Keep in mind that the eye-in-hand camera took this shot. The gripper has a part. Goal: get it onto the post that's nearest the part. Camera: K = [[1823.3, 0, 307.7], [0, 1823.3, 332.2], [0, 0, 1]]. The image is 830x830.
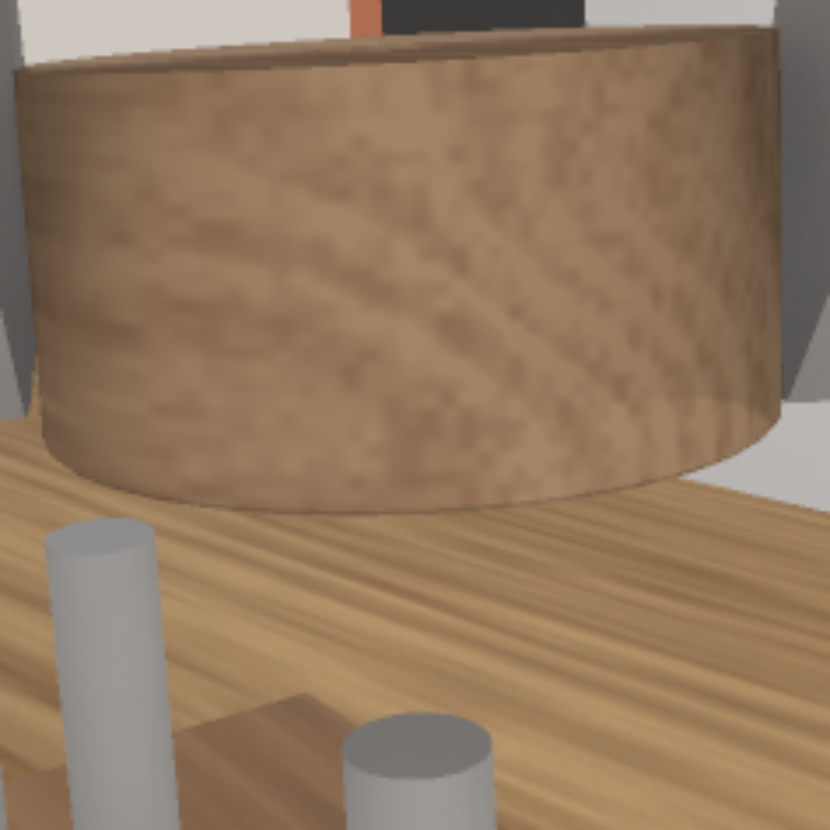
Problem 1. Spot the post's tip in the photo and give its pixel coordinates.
(417, 744)
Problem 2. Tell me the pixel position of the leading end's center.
(408, 412)
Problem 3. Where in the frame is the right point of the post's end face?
(492, 741)
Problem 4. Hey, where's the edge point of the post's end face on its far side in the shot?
(415, 712)
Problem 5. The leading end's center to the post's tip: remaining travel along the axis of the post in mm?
14.6 mm
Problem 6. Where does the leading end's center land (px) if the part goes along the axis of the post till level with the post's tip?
(423, 687)
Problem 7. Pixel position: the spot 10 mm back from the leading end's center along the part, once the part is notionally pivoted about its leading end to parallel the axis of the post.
(397, 212)
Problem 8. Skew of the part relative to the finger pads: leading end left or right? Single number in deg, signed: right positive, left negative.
2
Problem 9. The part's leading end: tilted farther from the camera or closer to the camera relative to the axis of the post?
closer
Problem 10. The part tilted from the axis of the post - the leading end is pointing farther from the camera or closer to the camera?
closer
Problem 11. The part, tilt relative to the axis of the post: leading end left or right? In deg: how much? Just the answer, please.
0°
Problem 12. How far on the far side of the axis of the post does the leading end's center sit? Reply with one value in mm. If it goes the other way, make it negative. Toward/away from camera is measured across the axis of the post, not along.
6.5
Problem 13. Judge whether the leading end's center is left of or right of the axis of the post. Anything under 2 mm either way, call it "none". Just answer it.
none
